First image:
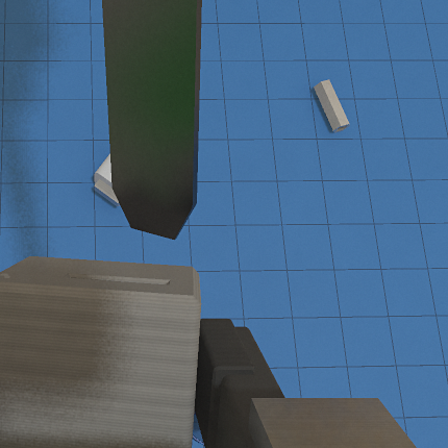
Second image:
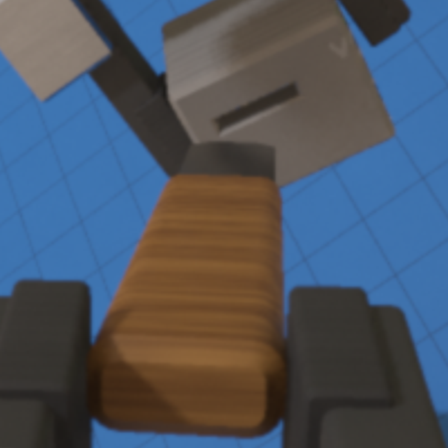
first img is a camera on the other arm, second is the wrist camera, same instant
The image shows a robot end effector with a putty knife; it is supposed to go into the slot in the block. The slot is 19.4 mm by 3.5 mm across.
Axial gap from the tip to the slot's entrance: 9 mm
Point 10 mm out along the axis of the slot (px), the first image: [119, 228]
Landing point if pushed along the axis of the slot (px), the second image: [229, 122]
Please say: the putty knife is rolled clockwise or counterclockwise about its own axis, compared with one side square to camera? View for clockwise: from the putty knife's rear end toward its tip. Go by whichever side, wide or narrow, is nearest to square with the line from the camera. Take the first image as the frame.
Clockwise
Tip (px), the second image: [234, 143]
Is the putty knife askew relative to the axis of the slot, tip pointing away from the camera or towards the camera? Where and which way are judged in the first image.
Away
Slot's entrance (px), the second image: [257, 109]
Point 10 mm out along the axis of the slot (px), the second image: [262, 131]
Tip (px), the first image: [153, 233]
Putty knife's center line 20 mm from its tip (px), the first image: [151, 133]
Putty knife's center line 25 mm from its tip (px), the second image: [230, 164]
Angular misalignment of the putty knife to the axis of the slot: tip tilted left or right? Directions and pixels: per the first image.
Right
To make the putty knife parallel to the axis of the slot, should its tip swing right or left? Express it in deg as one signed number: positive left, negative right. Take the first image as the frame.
+4
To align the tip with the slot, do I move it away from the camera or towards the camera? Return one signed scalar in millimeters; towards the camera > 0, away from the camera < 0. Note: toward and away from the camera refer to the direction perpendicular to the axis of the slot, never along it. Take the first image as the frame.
0
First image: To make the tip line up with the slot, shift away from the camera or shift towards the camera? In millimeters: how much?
0 mm
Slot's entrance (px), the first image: [116, 278]
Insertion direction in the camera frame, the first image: [-0.04, 0.99, 0.15]
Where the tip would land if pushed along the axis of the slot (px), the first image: [150, 280]
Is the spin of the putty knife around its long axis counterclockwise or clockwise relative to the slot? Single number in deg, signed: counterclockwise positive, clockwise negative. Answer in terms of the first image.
-28
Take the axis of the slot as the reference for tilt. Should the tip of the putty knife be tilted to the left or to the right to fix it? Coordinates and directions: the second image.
The tip should be tilted to the left.
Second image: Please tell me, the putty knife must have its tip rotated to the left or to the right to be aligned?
To the left.
